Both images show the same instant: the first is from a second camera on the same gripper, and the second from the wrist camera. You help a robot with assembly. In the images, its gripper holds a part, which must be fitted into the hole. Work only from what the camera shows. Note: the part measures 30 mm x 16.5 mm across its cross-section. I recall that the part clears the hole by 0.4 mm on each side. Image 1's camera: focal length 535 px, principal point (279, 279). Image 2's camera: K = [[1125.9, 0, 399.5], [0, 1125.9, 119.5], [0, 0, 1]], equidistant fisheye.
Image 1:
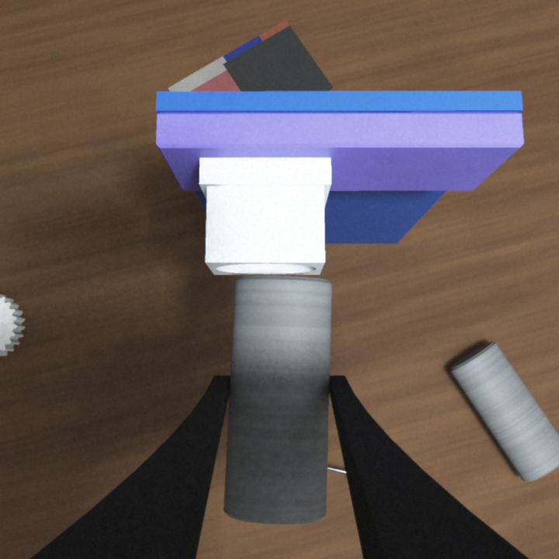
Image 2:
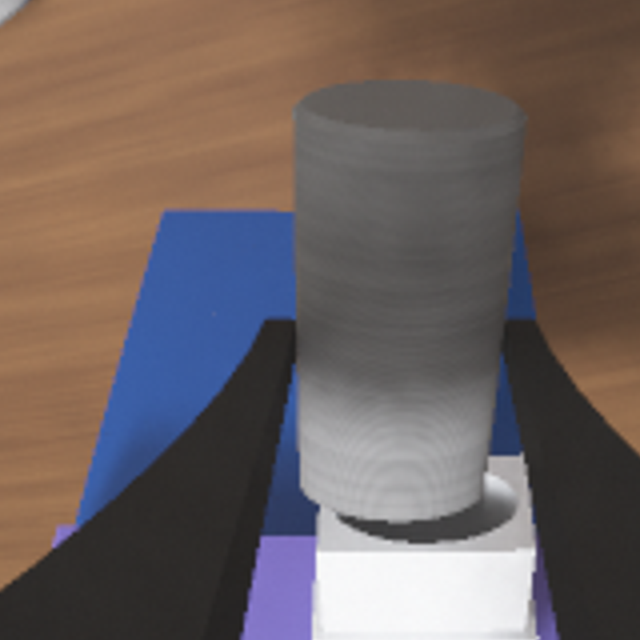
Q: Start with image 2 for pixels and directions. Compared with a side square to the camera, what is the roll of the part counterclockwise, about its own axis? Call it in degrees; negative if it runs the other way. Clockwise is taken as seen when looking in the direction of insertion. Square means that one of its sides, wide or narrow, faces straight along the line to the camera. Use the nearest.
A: 2

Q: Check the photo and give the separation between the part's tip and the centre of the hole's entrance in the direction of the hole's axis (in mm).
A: 3

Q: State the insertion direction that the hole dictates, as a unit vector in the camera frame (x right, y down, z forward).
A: [0.00, 0.86, 0.50]

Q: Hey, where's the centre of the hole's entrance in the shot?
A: (425, 502)

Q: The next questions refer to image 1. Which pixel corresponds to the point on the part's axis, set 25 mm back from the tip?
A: (280, 360)

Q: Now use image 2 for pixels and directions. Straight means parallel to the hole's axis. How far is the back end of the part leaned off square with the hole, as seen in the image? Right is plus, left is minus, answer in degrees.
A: 2°

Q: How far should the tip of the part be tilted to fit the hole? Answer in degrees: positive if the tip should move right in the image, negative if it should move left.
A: +2°

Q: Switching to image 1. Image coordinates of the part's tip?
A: (283, 278)

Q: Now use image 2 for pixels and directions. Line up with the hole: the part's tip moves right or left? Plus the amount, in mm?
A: 5 mm right

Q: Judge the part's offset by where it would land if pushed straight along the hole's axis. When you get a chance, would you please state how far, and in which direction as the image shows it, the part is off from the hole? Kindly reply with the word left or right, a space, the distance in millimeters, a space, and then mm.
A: left 5 mm

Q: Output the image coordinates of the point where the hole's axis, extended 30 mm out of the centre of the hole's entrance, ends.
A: (428, 370)

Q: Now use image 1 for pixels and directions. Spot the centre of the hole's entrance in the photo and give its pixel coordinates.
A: (266, 269)

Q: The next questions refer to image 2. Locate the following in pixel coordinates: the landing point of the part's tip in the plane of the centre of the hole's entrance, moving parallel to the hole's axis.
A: (392, 500)

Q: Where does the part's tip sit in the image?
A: (392, 488)

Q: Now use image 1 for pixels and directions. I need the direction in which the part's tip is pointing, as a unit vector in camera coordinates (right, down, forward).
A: [0.04, -0.99, 0.12]

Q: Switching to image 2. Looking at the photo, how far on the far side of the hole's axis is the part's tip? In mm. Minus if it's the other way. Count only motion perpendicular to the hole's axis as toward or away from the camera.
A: 0

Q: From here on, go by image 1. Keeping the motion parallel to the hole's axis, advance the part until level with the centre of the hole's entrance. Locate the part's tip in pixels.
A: (283, 269)

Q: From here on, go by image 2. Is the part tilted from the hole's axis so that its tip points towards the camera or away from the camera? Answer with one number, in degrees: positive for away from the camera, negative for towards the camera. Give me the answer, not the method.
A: -2

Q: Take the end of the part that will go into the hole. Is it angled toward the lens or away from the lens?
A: Toward the lens

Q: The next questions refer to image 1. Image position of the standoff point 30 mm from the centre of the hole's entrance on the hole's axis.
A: (265, 367)
